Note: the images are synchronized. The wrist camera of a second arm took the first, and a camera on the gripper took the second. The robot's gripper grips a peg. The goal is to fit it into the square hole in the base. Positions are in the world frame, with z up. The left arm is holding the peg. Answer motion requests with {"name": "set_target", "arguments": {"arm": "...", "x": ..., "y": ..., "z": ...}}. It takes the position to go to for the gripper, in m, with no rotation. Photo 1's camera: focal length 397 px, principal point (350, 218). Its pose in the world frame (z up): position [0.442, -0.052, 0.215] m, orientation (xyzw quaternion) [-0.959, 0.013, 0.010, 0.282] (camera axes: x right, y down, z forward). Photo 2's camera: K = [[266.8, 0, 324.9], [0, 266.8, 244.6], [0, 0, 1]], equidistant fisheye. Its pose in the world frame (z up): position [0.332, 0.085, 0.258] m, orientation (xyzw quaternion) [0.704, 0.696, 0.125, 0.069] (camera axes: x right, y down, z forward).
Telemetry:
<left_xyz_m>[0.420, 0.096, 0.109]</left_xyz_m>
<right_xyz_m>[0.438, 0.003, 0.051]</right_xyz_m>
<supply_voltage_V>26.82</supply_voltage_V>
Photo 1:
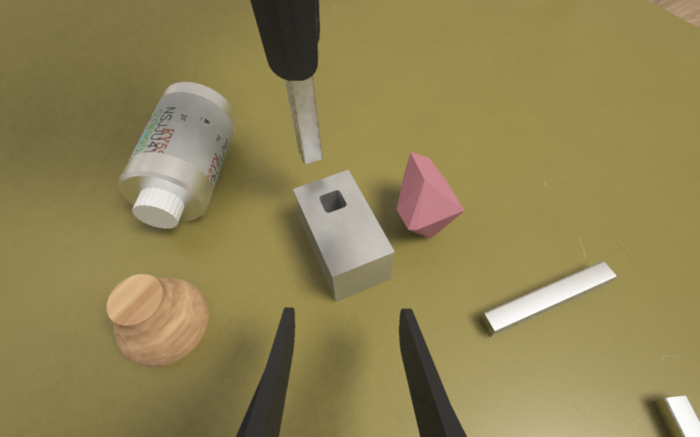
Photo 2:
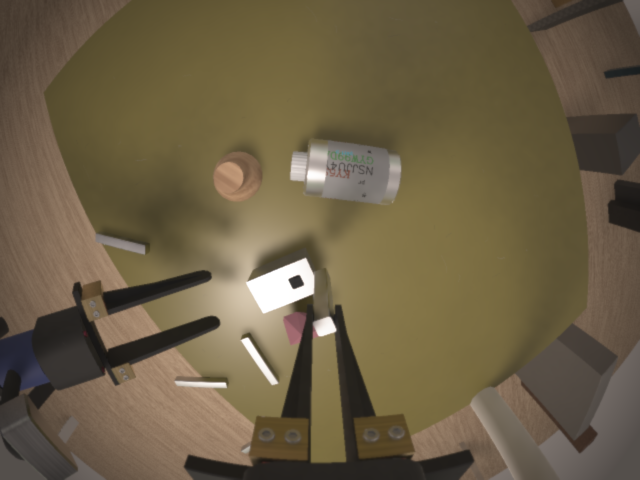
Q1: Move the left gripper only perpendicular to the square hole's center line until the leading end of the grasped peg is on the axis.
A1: {"name": "set_target", "arguments": {"arm": "left", "x": 0.432, "y": 0.073, "z": 0.109}}
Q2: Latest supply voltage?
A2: 26.82 V
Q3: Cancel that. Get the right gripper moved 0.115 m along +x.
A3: {"name": "set_target", "arguments": {"arm": "right", "x": 0.553, "y": 0.003, "z": 0.051}}
